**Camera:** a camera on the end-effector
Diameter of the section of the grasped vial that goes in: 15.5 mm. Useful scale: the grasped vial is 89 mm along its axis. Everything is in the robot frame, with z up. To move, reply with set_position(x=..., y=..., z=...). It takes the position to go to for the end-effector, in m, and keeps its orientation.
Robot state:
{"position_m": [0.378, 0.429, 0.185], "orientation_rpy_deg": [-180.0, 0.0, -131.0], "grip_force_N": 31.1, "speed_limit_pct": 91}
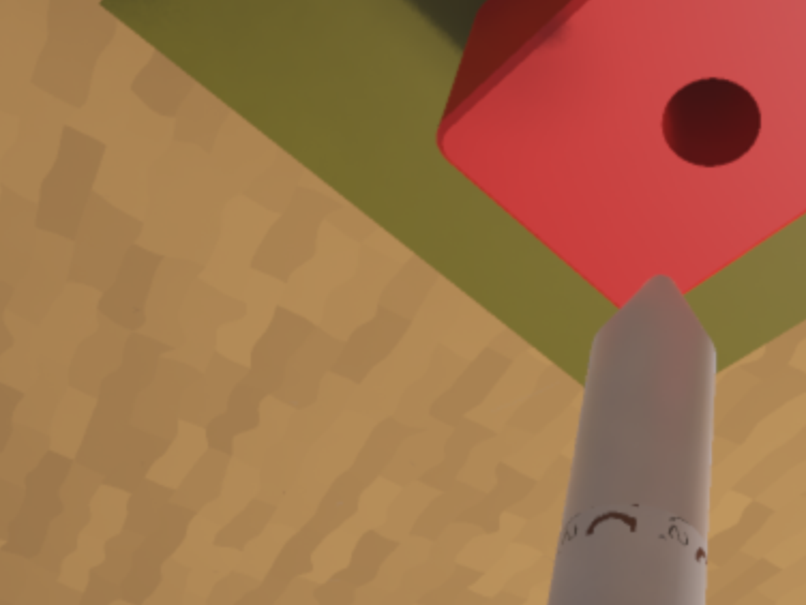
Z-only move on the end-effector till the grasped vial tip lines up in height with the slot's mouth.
set_position(x=0.378, y=0.429, z=0.142)
